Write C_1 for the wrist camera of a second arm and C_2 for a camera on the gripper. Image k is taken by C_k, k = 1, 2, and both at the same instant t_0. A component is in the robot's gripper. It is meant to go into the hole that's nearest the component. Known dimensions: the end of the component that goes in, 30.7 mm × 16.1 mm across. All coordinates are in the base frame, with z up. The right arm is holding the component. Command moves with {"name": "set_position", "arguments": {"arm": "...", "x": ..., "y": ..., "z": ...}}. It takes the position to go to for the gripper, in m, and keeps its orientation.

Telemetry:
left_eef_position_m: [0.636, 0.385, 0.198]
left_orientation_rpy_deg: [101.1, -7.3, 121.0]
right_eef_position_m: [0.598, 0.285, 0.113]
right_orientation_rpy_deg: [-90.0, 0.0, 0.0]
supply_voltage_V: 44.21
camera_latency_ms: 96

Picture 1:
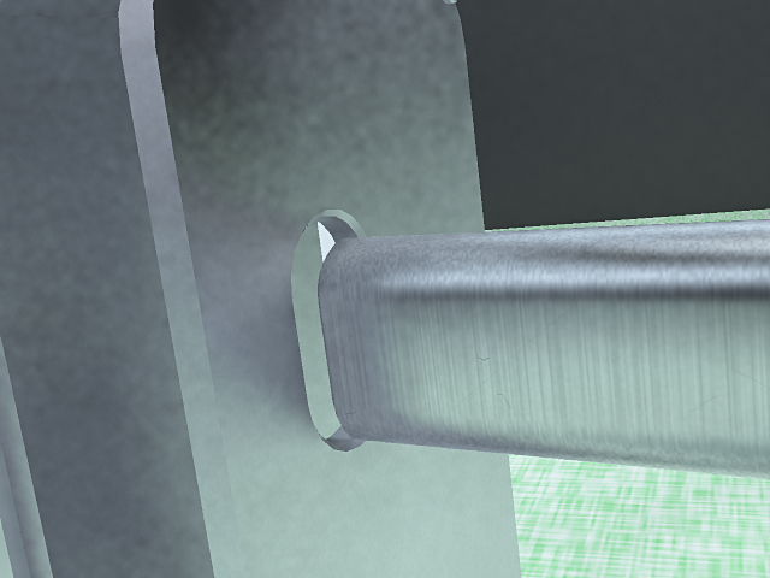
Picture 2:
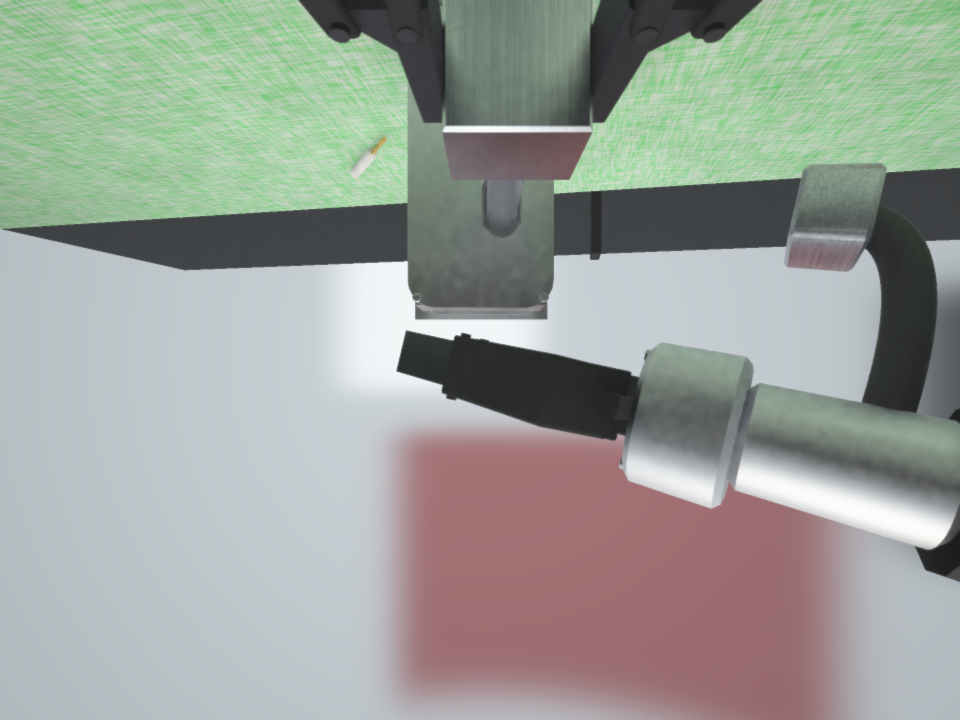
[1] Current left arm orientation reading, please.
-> [101.1, -7.3, 121.0]
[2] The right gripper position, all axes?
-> [0.598, 0.285, 0.113]
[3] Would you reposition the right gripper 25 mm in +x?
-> {"name": "set_position", "arguments": {"arm": "right", "x": 0.623, "y": 0.285, "z": 0.113}}
